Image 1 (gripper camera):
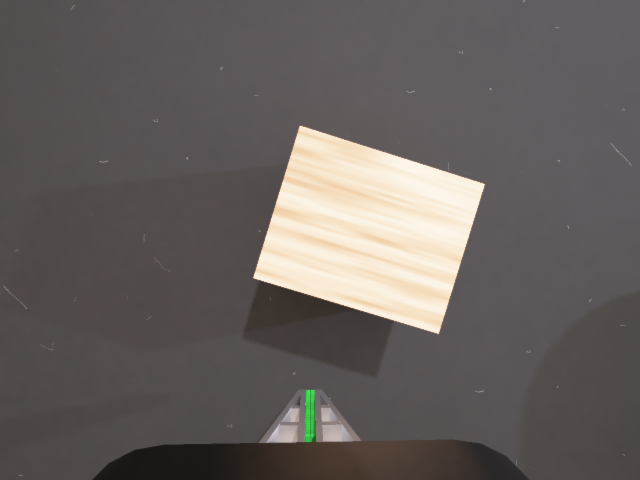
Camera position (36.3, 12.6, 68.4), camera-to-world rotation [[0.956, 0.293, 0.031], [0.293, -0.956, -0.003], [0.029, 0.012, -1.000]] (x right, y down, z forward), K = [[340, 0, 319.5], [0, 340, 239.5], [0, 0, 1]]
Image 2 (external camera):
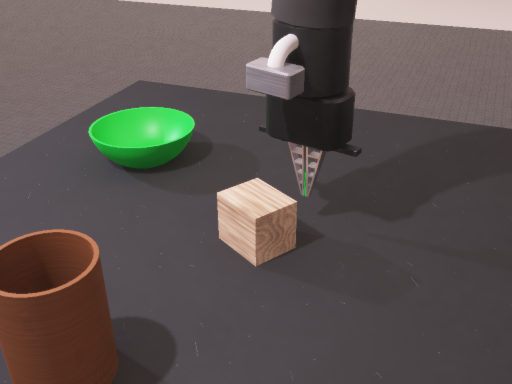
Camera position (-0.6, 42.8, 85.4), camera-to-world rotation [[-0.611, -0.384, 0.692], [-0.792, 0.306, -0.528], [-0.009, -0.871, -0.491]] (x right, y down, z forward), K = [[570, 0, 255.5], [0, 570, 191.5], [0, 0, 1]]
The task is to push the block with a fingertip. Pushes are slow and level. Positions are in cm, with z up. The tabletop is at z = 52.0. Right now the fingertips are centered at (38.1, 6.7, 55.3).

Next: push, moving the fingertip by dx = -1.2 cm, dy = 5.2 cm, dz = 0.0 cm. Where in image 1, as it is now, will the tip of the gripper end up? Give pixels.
(319, 257)

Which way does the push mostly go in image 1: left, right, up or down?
up

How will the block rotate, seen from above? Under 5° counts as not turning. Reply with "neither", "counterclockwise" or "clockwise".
clockwise

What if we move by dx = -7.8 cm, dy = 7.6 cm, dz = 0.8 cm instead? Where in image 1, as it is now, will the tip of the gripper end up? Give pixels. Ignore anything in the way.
(162, 141)

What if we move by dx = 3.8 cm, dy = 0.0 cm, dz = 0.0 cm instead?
(403, 422)
